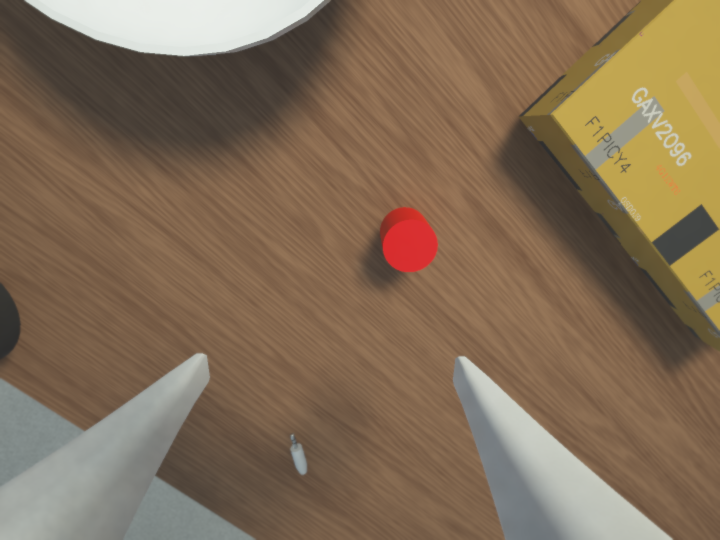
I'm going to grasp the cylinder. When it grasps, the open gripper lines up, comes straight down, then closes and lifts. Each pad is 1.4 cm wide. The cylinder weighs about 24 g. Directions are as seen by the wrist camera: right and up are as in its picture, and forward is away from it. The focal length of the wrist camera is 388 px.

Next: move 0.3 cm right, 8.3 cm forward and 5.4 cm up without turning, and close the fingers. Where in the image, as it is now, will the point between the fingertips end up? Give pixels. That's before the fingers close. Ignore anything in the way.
(346, 243)

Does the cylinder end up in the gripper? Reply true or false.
false

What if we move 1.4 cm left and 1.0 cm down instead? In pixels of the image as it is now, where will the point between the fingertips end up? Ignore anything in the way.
(296, 392)

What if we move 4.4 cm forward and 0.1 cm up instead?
(337, 343)

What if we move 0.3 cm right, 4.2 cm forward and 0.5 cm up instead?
(343, 337)

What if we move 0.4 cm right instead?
(341, 368)
